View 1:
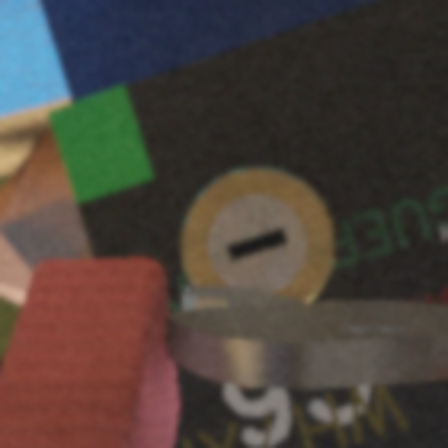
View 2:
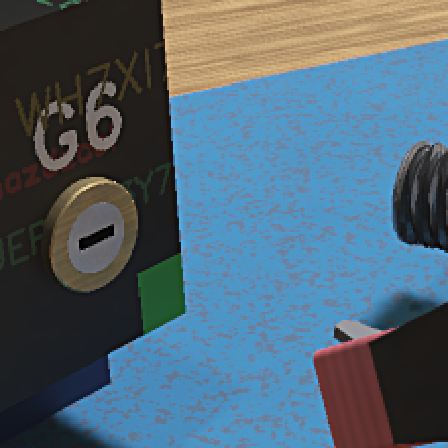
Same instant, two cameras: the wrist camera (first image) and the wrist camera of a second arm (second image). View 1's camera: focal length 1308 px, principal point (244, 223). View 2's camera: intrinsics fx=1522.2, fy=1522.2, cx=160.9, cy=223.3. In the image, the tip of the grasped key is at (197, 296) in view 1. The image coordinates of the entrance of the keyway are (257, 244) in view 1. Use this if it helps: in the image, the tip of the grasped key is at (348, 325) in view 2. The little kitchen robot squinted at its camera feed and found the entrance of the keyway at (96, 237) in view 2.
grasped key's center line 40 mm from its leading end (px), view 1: (375, 351)
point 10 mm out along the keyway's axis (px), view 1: (250, 246)
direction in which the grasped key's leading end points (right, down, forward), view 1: [-0.33, -0.04, 0.94]
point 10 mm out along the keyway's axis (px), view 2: (131, 253)
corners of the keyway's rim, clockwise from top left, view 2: (78, 240), (113, 223), (114, 235), (79, 251)
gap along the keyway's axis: 62 mm
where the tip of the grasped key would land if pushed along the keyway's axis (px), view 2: (99, 220)
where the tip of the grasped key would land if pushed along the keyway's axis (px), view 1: (257, 268)
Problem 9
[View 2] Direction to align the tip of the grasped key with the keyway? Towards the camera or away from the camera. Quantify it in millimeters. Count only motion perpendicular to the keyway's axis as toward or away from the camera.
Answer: away, 1 mm
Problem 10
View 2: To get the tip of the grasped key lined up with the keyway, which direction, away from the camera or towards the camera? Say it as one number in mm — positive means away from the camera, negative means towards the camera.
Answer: 1
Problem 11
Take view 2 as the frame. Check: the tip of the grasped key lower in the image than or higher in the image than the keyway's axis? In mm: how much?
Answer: higher, 3 mm
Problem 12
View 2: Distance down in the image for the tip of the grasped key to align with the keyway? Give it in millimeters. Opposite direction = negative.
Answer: 3
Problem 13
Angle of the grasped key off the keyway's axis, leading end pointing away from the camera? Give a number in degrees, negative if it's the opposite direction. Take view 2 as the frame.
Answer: 24
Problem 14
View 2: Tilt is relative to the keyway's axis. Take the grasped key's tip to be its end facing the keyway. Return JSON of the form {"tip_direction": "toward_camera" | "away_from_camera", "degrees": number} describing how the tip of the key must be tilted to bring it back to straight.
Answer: {"tip_direction": "toward_camera", "degrees": 24}
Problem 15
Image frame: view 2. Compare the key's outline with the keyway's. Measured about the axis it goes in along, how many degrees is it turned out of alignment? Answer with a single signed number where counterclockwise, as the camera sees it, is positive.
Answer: -17 degrees
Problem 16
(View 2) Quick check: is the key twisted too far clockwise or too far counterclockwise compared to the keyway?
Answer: clockwise
